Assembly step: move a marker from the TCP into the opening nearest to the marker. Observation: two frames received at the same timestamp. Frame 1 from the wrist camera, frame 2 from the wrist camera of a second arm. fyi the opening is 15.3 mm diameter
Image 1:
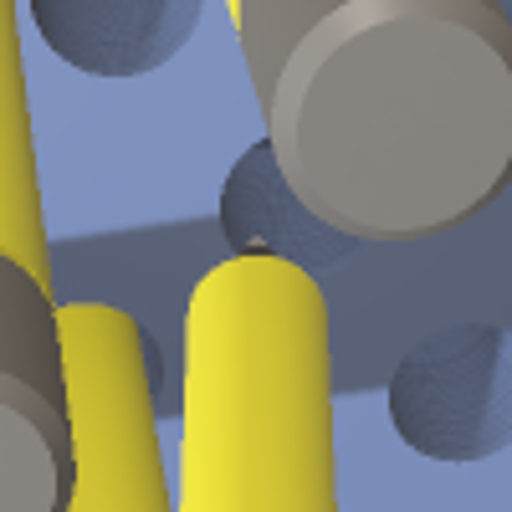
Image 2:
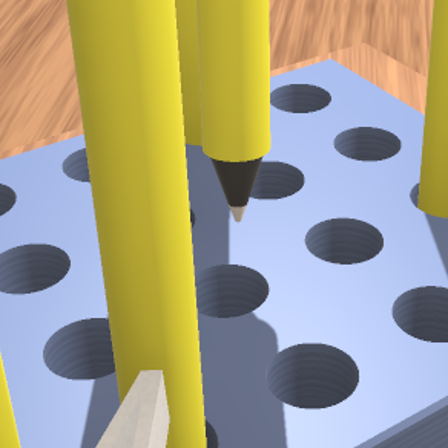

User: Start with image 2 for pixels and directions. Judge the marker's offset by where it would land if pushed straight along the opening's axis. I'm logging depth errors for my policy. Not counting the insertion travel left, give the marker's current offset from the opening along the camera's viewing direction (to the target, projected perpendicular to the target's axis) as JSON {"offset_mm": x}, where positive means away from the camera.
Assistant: {"offset_mm": 5.3}
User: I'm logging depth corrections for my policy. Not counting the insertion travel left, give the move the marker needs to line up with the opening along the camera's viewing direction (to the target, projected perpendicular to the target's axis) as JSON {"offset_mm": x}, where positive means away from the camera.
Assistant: {"offset_mm": -5.3}
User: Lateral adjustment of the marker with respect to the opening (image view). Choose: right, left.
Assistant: Left
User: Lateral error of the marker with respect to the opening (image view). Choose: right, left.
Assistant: Right
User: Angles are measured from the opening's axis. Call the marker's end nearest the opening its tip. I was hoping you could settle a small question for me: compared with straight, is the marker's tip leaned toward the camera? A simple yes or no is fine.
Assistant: Yes
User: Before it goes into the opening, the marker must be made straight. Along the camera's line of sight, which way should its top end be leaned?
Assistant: Toward the camera
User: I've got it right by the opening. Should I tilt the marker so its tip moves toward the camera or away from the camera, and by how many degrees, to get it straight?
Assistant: Tip away from the camera, 7°
